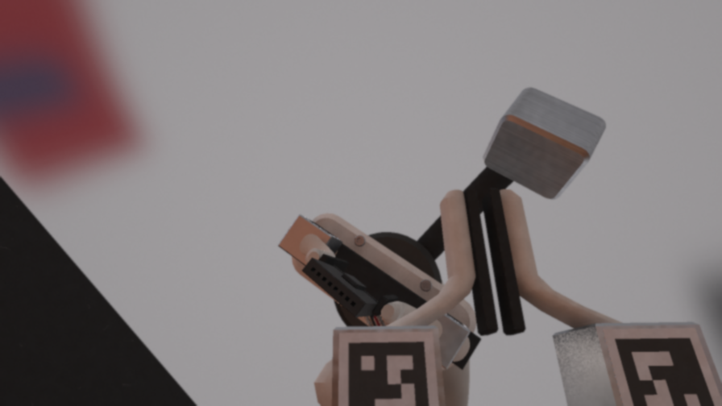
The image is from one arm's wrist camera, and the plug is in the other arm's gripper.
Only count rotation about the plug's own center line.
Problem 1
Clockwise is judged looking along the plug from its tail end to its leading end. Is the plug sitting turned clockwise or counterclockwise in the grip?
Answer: counterclockwise
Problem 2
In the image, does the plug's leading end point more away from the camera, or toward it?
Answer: toward
